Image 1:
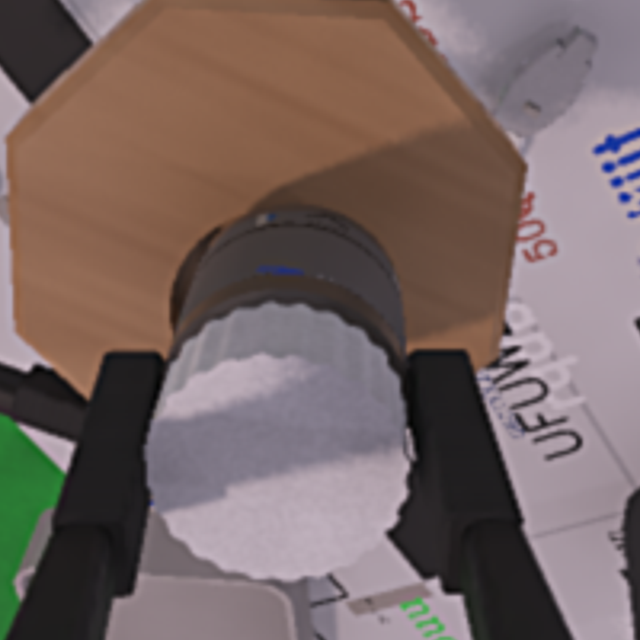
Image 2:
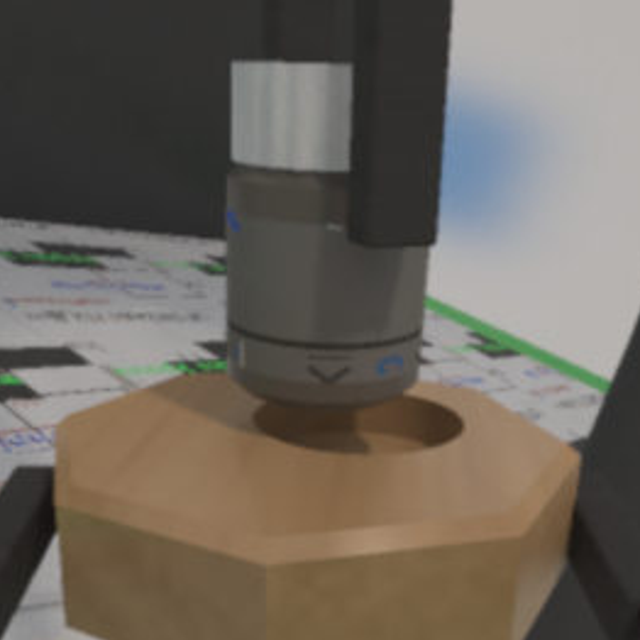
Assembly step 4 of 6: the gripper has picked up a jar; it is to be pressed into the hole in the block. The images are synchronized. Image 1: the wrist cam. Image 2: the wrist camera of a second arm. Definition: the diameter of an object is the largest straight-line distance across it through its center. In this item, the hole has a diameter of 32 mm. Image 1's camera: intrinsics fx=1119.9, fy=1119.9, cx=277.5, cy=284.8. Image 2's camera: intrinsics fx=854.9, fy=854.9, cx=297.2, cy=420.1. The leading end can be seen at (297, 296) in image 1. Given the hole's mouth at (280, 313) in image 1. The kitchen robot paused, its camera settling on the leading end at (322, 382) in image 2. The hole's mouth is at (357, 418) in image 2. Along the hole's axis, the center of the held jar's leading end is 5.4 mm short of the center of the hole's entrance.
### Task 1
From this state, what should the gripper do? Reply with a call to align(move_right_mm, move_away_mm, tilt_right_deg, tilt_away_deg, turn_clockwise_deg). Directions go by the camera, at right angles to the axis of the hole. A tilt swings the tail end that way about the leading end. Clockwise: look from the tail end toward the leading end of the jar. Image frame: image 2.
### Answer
align(5.5, -0.2, -1, 3, 0)
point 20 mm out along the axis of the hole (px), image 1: (280, 380)
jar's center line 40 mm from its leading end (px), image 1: (278, 452)
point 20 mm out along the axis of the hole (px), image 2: (363, 286)
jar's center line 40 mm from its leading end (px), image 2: (334, 97)
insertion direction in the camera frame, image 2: [-0.02, 0.95, 0.31]
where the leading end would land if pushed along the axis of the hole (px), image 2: (321, 416)
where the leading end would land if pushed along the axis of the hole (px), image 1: (296, 281)
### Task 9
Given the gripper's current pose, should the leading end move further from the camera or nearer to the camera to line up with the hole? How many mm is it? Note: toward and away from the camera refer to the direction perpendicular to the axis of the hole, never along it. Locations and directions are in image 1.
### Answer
further, 5 mm
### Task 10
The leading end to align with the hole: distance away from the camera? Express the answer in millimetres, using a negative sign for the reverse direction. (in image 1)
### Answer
5
